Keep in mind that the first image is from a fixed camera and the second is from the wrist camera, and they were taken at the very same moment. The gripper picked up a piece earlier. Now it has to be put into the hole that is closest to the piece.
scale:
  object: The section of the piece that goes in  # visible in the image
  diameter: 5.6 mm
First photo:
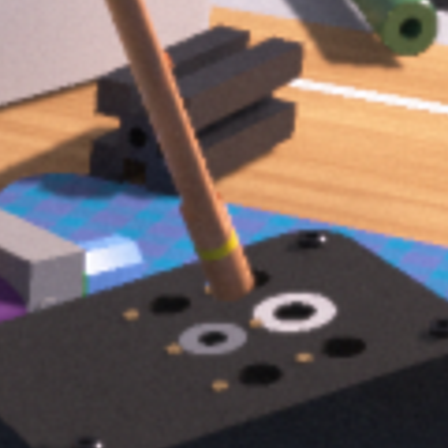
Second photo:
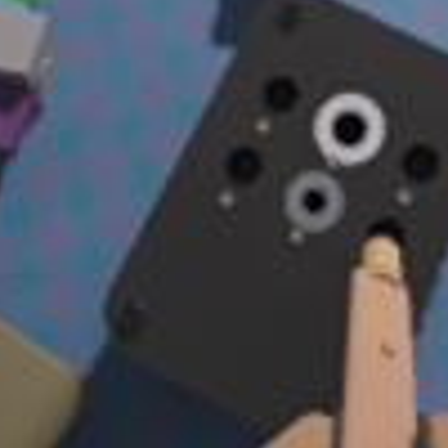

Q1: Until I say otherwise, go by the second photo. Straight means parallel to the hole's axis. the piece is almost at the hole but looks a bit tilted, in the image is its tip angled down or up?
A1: its tip is angled up.

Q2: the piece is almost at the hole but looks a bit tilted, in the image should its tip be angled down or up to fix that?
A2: its tip should be angled down.

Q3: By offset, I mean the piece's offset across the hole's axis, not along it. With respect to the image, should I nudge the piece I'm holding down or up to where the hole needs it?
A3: up

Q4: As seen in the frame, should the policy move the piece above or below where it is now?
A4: Above

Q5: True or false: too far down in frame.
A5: True
